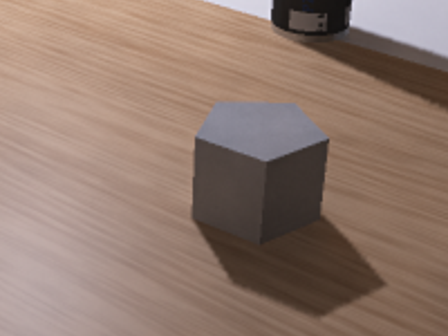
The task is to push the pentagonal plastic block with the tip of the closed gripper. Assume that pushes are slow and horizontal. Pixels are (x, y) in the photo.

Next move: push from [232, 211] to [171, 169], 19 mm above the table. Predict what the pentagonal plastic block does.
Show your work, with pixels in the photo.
In the photo, it goes mostly left.
The center of mass is at [256, 168]. Projected to the push's height, it's at [256, 174].
The push's line passes below the center of mass.
Pushing left, below the center of mass, turns it clockwise.
Answer: It slides, and turns clockwise by about 15° (seen from above).
